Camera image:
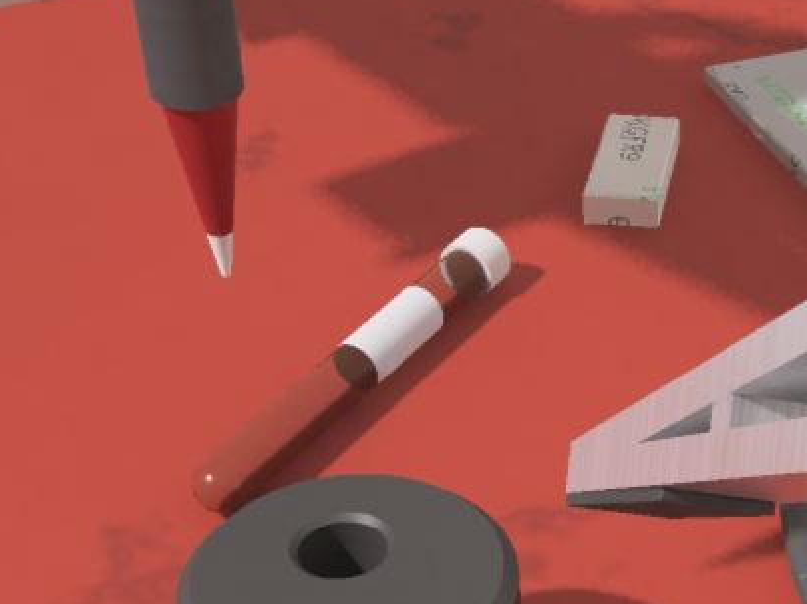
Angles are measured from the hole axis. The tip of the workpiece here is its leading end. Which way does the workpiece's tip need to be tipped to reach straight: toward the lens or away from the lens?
Toward the lens, by 2°.
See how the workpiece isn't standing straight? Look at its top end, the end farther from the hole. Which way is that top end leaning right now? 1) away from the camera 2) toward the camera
2
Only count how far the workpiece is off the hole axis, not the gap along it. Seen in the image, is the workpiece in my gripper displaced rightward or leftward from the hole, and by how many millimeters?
Leftward, 8.9 mm
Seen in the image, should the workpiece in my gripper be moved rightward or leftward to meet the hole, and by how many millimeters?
Rightward, 8.9 mm
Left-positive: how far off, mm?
8.9 mm
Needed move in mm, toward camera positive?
6.9 mm
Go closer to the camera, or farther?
Closer.
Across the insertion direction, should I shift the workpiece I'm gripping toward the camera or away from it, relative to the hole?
I should shift it toward the camera.
